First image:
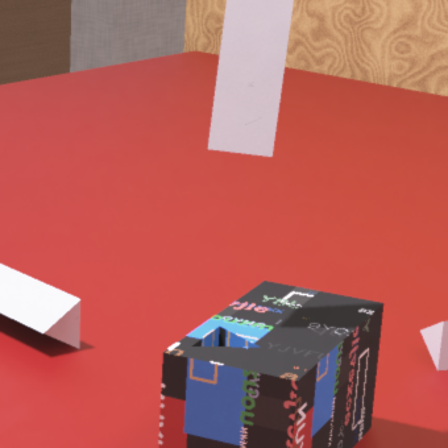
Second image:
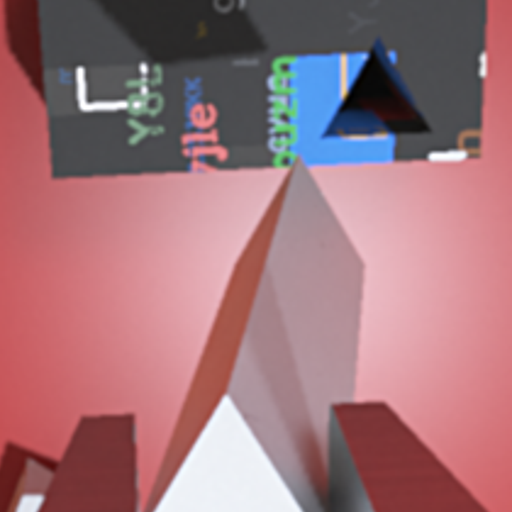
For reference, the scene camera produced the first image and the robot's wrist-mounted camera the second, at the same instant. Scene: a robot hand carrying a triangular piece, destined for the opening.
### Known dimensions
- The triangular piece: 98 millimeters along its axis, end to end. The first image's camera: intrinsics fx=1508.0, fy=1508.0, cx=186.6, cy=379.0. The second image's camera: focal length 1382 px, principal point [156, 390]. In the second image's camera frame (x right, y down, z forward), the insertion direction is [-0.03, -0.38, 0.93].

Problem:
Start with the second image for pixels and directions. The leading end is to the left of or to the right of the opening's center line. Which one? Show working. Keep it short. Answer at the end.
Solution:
Leading end at [299, 227], opening at [377, 102]
Gap along the axis ≈ 56.3 mm
Pushed straight in, it lands at [264, 151]
Its miss has a component of 110.4 px to the left
Scale that way ≈ 5.08 px/mm
Offset = 110.4 / 5.08 = 21.7 mm
So: Left
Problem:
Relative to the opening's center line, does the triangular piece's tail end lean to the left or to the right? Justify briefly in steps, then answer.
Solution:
Leading end at [299, 227]
50 mm back along its center line: [272, 336]
If it were straight, that would be at [347, 334]
The difference has a component of 73.5 px to the left
At about 7.89 px/mm, that's 73.5 / 7.89 = 9.3 mm
Its tail end leans asin(9.3 / 50) = 11° that way, so its leading end points to the right
So: Left
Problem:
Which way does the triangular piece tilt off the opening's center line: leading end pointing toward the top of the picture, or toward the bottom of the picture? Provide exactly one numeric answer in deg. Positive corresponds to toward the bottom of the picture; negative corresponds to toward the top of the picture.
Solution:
-1
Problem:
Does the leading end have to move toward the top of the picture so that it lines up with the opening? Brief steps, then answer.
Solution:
Leading end at [299, 227], opening at [377, 102]
Gap along the axis ≈ 56.3 mm
Pushed straight in, it lands at [264, 151]
Its miss has a component of 48.0 px toward the bottom of the picture
Scale that way ≈ 5.09 px/mm
Offset = 48.0 / 5.09 = 9.4 mm
So: Yes
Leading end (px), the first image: [237, 151]
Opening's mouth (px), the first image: [223, 339]
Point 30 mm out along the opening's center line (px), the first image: [229, 250]
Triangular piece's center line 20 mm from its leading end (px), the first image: [245, 89]
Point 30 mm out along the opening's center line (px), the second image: [406, 134]
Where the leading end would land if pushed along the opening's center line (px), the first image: [227, 315]
